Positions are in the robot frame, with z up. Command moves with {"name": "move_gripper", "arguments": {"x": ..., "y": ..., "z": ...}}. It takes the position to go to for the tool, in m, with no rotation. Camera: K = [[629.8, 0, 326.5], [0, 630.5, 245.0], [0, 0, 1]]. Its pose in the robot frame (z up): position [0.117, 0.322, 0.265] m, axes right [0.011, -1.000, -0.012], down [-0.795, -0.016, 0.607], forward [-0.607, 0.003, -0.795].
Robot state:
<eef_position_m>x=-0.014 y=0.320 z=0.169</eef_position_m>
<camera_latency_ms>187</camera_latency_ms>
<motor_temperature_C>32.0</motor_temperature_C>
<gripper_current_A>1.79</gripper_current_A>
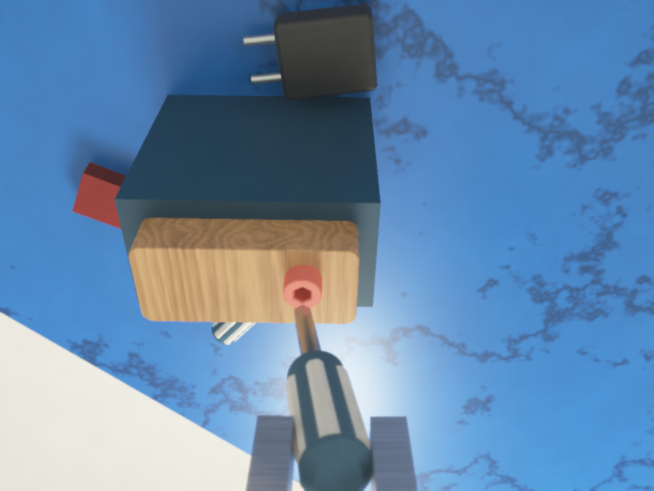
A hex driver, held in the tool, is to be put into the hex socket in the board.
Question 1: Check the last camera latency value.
187 ms
